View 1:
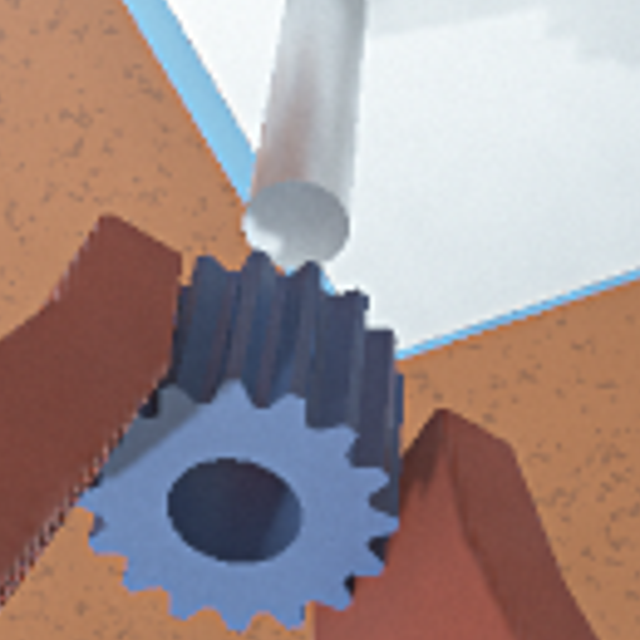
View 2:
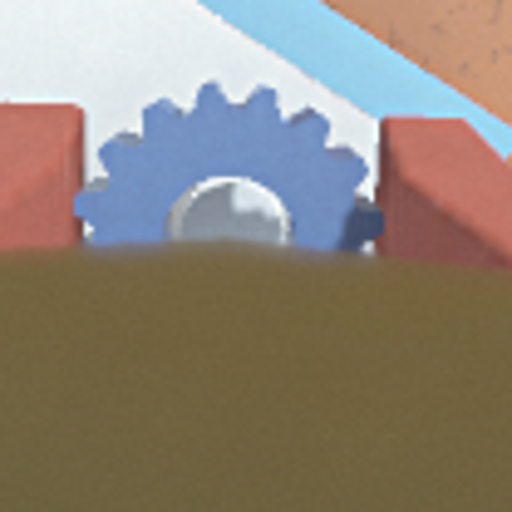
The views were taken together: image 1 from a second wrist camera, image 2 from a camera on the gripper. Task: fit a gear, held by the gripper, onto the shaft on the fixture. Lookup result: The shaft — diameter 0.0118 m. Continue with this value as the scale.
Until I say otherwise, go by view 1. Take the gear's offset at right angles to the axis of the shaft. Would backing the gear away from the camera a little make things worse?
Yes

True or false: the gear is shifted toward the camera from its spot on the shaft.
False

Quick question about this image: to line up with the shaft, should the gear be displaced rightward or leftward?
It should be displaced rightward.

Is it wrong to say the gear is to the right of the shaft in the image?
Yes
